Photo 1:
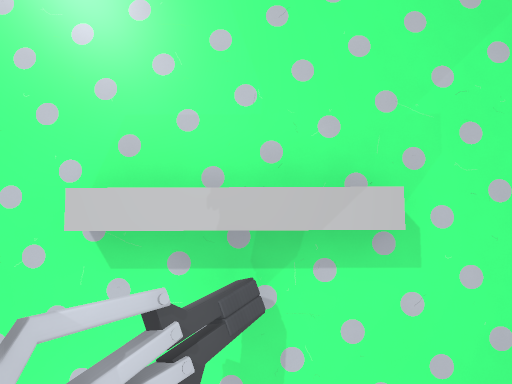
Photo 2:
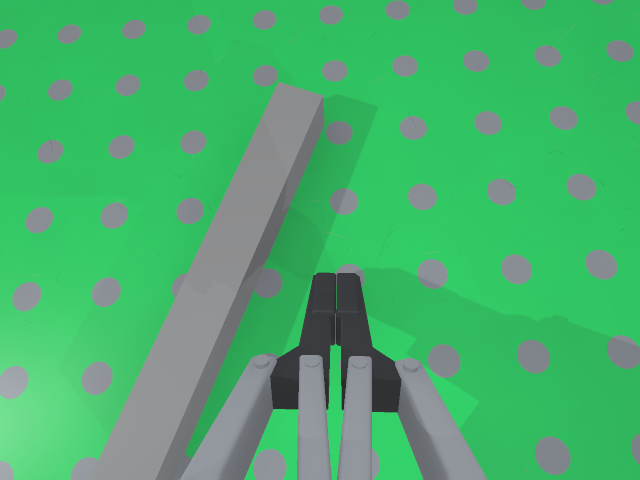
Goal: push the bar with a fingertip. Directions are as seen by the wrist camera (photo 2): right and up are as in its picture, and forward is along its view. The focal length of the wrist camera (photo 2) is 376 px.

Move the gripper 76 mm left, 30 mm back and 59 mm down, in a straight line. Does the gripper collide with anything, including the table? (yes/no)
yes

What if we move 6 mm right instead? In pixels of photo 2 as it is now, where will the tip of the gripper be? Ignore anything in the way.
(348, 288)

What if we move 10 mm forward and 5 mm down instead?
(335, 295)
